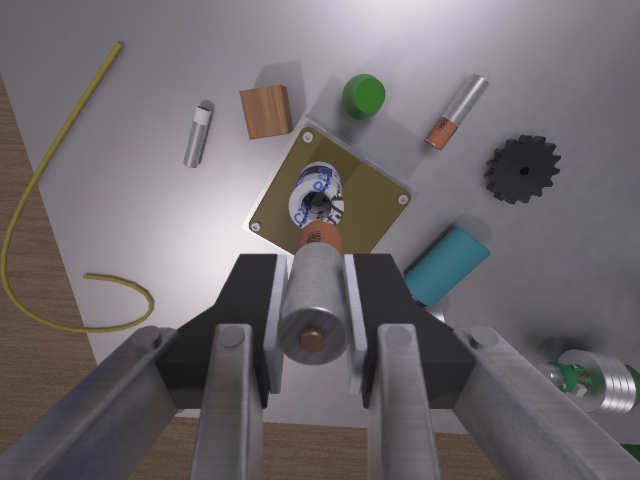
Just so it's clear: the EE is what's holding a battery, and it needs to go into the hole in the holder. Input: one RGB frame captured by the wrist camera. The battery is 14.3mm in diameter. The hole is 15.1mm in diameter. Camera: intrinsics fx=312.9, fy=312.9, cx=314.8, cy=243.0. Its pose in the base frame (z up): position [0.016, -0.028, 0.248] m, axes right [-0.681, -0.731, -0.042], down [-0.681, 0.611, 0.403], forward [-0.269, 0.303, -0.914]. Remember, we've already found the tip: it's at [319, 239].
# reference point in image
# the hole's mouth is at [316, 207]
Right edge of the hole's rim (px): [331, 209]
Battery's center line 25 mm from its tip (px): [317, 275]
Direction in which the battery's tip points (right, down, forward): [0.04, -0.40, 0.92]
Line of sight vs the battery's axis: 23°
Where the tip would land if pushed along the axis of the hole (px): [322, 200]
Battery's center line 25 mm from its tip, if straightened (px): [317, 276]

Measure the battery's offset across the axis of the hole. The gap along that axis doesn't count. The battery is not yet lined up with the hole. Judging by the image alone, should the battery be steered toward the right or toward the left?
Toward the left

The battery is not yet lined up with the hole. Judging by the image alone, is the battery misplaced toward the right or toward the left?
Toward the right

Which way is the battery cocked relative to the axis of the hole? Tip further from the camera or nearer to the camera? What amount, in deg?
0°

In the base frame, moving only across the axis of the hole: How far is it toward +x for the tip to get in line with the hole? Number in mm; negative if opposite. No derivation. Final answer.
-0.4

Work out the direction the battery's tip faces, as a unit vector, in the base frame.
[-0.01, 0.01, -1.00]

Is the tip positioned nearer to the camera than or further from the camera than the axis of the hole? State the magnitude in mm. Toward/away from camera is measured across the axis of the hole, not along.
3.7 mm nearer

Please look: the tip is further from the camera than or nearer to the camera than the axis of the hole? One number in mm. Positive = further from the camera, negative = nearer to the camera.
-3.7

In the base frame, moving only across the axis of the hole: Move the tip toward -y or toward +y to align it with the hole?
+y

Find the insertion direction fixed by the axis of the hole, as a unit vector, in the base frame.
[0.00, 0.00, -1.00]
